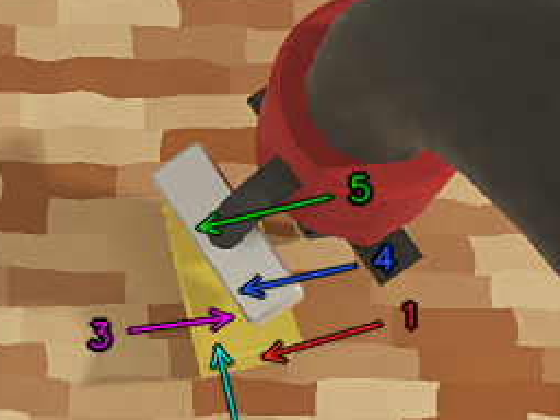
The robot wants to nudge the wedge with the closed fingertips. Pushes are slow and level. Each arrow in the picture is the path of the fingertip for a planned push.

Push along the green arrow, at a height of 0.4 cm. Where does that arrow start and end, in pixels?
From (330, 197) to (199, 228)

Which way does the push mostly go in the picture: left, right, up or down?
left

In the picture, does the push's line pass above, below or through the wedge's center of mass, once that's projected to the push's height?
Above it

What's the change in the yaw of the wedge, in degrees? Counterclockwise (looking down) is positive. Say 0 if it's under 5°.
30
